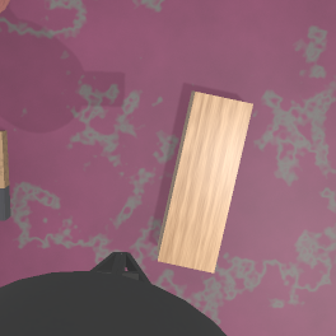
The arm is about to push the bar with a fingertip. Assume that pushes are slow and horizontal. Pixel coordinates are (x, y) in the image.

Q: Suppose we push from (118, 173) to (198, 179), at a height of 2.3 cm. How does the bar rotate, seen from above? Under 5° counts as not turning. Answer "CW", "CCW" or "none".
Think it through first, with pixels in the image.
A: In the image, it goes mostly right.
The center of mass is at (202, 179).
The push's line passes through the center of mass.
Pushing right, through the center of mass, slides it with almost no turn.
Answer: none
